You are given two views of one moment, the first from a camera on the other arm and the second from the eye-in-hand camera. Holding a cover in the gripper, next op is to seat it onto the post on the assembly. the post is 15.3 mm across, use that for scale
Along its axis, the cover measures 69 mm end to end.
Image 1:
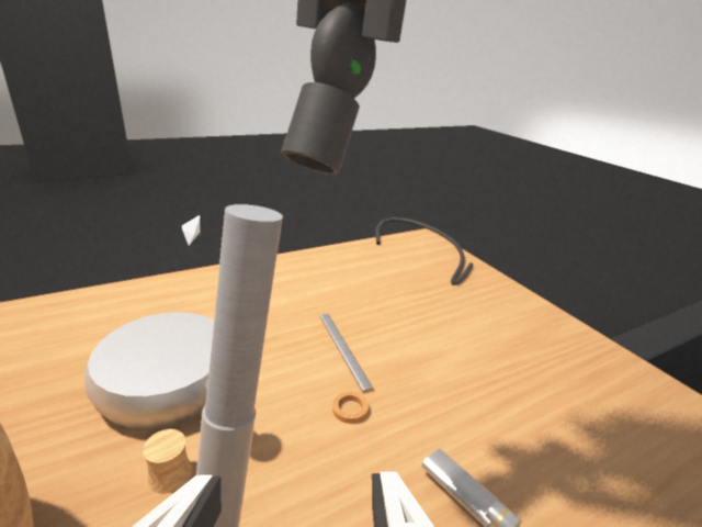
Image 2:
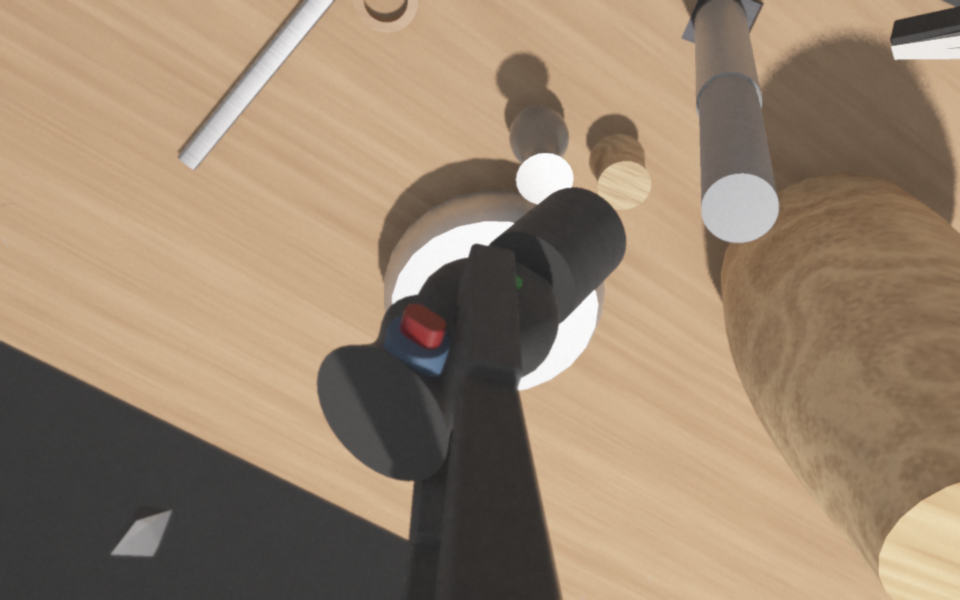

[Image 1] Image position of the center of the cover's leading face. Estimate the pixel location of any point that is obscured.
[310, 163]
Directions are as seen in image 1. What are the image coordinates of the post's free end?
[254, 212]
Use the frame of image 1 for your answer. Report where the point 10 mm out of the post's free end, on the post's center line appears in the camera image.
[258, 176]
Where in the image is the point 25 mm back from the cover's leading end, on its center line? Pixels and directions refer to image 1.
[333, 90]
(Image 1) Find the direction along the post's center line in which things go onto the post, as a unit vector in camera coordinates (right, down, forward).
[-0.19, 0.92, 0.33]
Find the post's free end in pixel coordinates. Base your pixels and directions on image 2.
[739, 208]
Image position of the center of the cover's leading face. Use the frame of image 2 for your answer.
[581, 233]
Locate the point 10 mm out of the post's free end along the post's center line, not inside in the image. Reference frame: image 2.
[741, 229]
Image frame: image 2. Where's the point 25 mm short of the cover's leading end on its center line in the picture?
[520, 287]
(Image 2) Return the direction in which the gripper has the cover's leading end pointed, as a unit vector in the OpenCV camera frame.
[0.51, -0.45, 0.73]
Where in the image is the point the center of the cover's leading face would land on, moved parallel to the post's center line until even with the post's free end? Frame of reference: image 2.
[586, 208]
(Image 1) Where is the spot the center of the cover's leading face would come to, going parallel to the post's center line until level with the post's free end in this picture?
[304, 198]
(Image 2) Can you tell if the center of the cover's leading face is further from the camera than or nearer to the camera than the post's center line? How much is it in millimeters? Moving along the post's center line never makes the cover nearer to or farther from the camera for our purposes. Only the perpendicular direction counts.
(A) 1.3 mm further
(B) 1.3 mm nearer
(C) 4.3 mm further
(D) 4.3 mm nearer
A
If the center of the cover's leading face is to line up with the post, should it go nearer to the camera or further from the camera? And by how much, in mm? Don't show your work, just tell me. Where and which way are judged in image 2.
1.3 mm nearer
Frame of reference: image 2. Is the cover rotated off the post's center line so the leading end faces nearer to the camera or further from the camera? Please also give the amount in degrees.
1° nearer
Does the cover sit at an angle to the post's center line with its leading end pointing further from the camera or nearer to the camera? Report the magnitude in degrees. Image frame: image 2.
1° nearer
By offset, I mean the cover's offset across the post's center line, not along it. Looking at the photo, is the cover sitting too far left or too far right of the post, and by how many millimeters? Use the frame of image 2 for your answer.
Too far left, 31.2 mm
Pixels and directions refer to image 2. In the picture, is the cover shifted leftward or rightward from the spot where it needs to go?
It's shifted leftward.
